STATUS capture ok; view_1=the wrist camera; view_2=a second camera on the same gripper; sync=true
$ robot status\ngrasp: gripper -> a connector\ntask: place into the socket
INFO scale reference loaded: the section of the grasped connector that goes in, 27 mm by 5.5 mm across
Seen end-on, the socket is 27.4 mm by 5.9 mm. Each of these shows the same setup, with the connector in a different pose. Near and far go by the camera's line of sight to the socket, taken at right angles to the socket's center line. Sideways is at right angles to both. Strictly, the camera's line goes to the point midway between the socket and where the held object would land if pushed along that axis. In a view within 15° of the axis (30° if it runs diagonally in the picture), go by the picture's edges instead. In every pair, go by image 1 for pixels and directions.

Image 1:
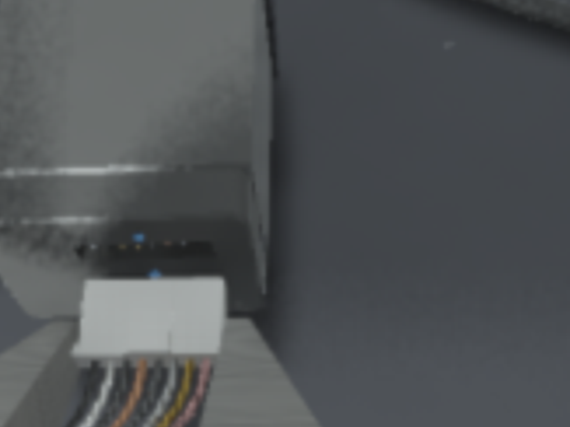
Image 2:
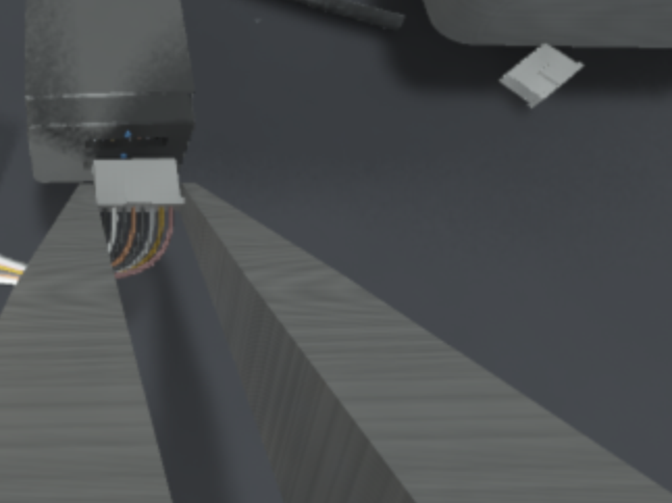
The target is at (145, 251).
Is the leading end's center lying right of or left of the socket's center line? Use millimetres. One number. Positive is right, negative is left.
2.8

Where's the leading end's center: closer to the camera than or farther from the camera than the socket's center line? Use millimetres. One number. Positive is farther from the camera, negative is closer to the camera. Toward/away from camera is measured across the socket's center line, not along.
1.7

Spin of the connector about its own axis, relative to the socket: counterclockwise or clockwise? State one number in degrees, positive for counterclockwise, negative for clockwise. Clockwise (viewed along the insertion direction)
-2

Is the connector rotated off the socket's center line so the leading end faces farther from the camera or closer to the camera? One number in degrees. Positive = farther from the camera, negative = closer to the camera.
0

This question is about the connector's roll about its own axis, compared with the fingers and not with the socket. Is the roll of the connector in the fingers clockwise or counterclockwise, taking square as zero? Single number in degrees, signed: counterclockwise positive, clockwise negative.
0

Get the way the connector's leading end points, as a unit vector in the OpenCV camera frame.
[-0.02, -0.89, 0.45]

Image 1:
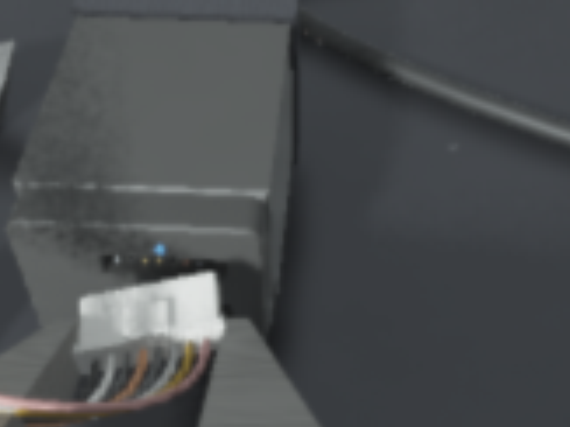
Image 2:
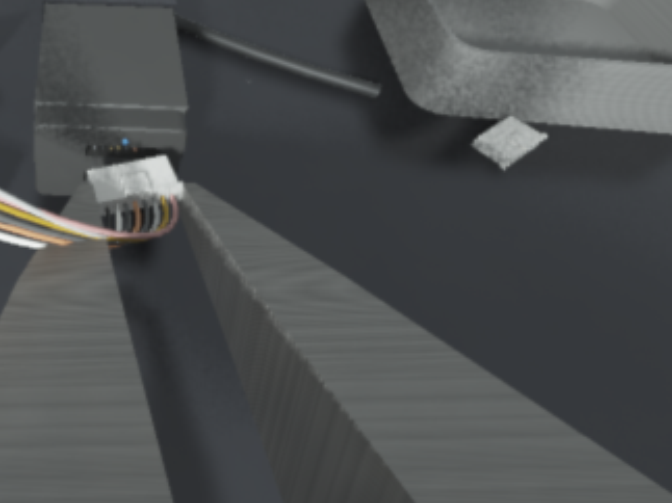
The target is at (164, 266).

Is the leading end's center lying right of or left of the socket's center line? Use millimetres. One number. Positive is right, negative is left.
-1.4

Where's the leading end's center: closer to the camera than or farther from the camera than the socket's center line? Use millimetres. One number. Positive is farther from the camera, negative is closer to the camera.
-5.9

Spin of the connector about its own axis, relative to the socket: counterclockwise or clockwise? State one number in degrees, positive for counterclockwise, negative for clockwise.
7

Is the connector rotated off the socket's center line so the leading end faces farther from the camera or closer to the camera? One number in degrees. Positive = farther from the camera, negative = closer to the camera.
12

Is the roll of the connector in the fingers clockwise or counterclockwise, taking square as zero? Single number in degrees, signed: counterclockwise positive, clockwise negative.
7

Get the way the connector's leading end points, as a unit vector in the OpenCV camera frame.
[-0.14, -0.66, 0.74]

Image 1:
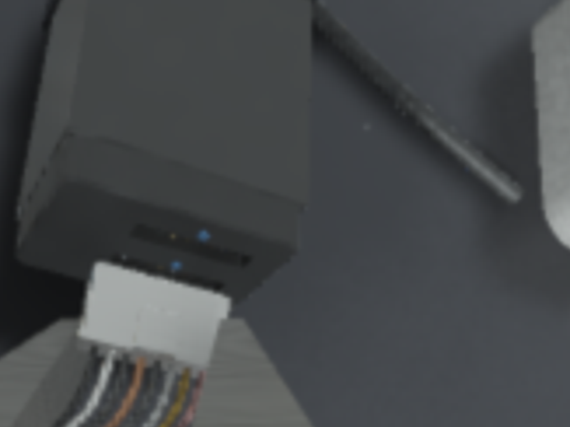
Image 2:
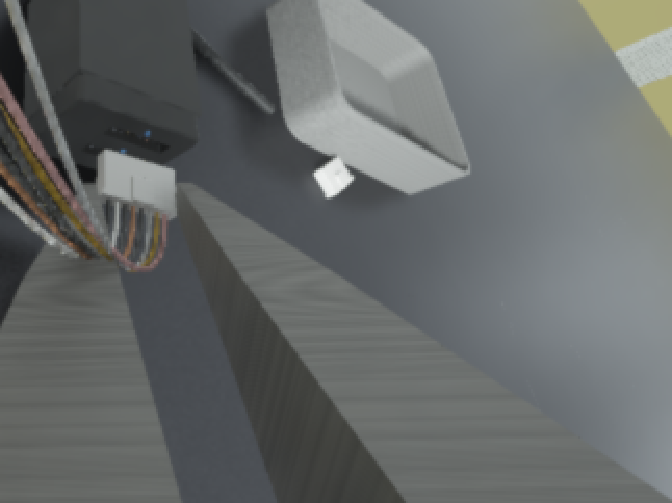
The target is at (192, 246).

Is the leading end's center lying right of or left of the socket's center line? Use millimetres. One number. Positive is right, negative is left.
-5.5

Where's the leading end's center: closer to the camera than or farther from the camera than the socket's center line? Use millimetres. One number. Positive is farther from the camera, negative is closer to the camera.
-12.7

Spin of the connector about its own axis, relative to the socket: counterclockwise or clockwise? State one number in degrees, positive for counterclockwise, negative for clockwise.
6

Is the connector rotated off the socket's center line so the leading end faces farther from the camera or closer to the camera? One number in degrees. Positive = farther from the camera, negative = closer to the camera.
1

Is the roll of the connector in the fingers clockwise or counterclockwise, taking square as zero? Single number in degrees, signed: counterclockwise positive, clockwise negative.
-25

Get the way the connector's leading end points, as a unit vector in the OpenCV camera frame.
[0.06, -0.88, 0.47]

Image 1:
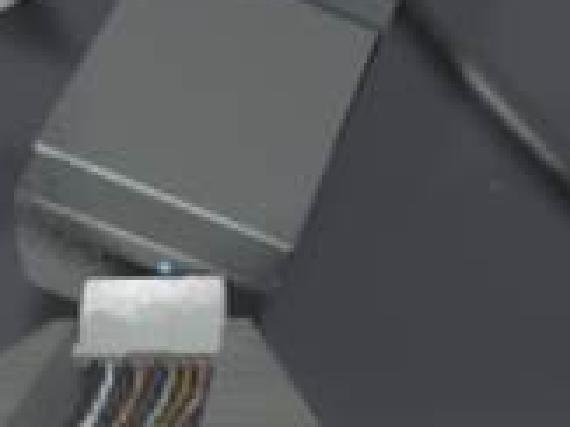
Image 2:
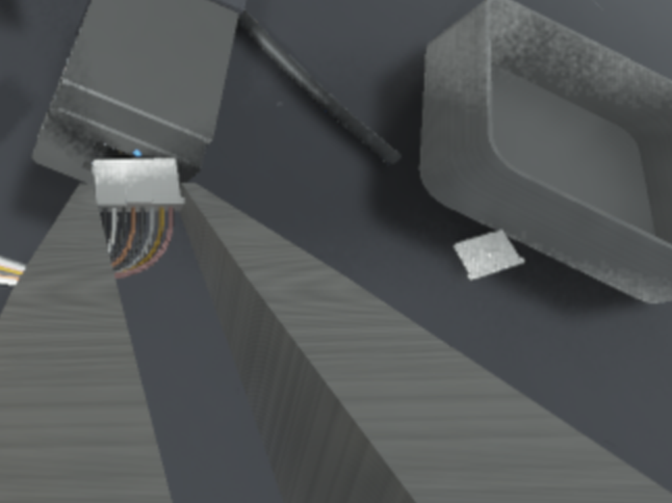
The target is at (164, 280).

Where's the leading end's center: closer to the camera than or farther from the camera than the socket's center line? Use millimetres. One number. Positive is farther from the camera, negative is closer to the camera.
-5.6

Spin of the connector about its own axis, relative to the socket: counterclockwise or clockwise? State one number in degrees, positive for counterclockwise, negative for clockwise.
14

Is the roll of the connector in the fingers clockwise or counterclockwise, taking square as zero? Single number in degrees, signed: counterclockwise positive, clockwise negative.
0

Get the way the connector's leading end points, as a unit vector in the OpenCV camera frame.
[-0.02, -0.89, 0.45]

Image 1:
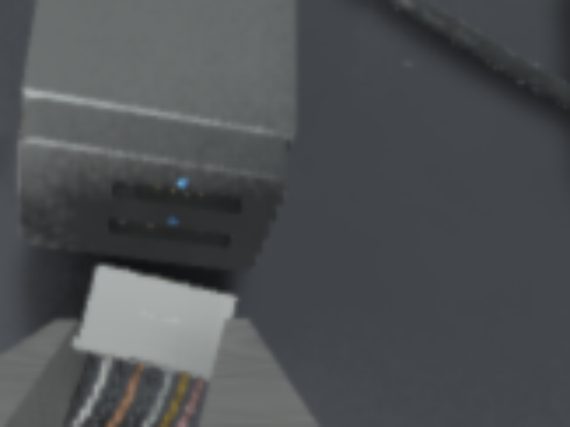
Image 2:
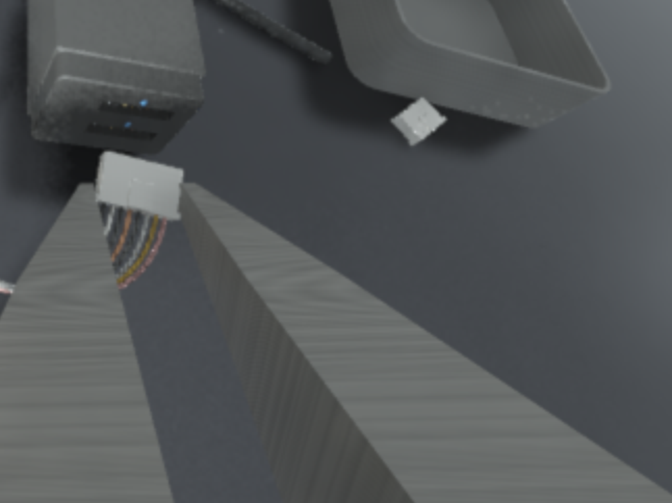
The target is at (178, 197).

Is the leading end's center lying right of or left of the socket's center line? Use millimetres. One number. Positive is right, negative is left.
-1.2

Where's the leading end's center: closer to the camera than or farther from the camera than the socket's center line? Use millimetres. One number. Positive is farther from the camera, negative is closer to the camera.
-3.6

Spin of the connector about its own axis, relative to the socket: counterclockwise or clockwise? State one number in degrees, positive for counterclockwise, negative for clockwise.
2

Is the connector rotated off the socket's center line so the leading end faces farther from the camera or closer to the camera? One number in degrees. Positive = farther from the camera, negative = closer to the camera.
-17

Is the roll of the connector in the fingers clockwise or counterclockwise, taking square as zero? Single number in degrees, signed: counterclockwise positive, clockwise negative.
-12

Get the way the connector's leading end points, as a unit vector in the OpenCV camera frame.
[0.19, -0.96, 0.21]

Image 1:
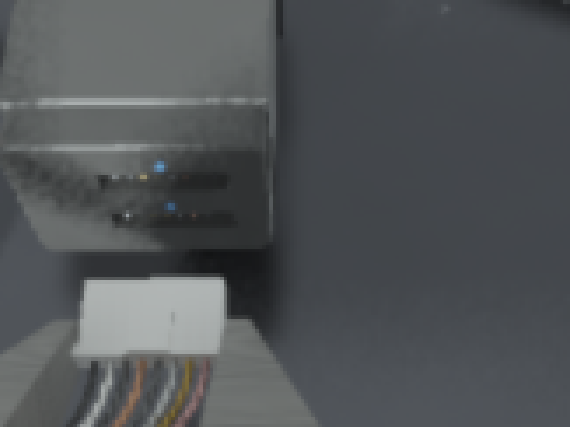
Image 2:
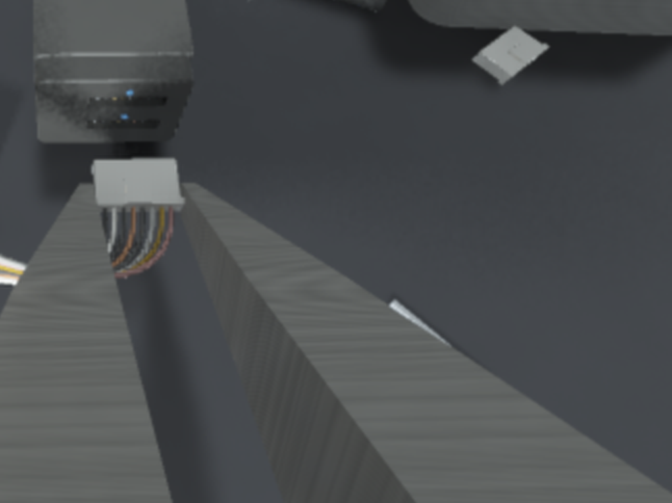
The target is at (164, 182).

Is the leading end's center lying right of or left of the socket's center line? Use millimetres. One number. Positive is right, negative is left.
0.0

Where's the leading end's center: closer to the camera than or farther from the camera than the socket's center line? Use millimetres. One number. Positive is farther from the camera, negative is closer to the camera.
0.0

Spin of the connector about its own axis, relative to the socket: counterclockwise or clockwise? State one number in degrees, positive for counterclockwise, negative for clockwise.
0

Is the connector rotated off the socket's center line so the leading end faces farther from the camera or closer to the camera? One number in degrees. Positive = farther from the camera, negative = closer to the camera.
0

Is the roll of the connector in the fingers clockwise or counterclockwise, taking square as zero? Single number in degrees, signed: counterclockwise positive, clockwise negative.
0

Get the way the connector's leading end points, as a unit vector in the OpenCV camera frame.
[-0.02, -0.89, 0.45]
